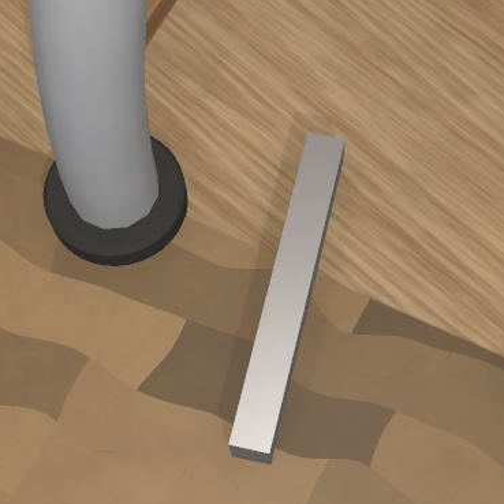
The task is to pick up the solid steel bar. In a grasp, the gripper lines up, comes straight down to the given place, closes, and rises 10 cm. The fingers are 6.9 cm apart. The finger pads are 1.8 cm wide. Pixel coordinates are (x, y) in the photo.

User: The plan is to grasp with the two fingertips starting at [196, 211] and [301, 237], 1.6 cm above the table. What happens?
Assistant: A finger hits the solid steel bar on the way in.
